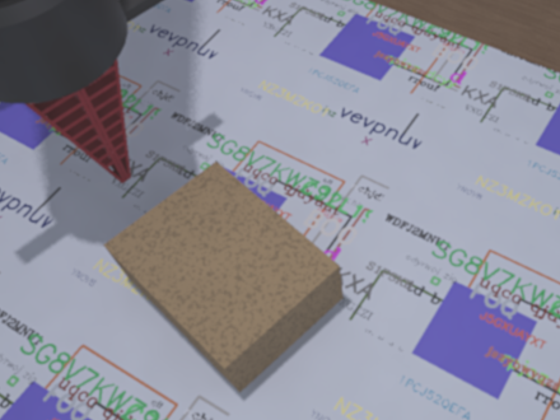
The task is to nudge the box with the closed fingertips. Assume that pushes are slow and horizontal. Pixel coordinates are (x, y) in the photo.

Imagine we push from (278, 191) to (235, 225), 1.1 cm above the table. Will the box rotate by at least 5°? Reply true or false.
true

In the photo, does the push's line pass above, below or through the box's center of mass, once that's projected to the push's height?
Above it

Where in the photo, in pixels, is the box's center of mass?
(227, 272)

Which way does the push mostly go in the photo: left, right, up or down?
left
